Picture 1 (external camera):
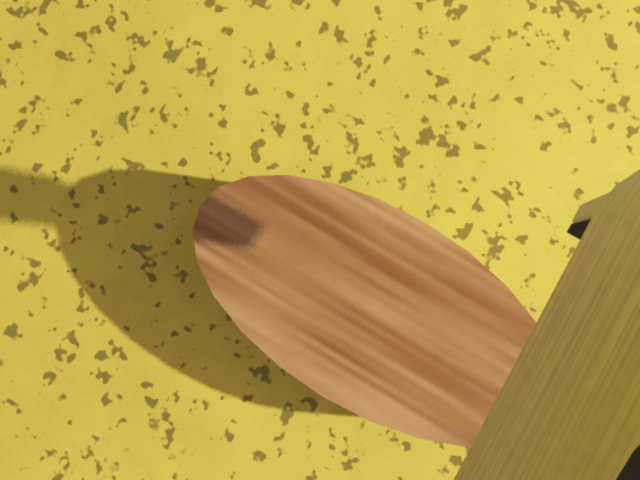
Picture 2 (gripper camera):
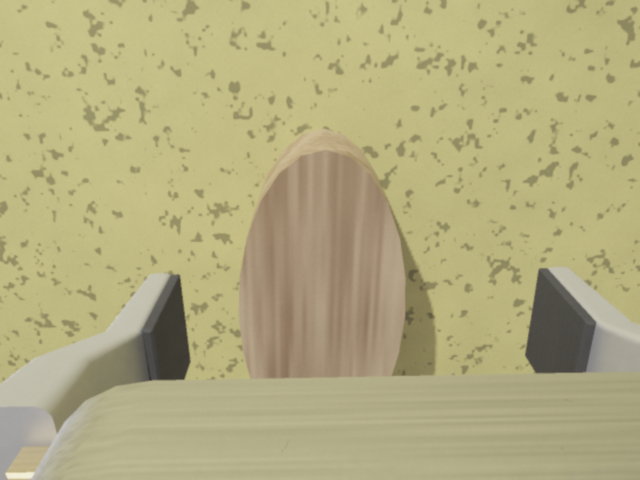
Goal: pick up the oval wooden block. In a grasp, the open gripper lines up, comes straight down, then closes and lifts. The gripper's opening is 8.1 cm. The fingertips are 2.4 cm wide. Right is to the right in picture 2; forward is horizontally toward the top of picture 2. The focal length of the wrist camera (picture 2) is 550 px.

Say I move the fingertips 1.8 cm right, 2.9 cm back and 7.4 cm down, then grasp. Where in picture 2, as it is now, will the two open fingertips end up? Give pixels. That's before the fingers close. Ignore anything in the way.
(282, 283) and (495, 280)

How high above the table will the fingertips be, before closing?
1.7 cm

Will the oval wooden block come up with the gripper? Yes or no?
No
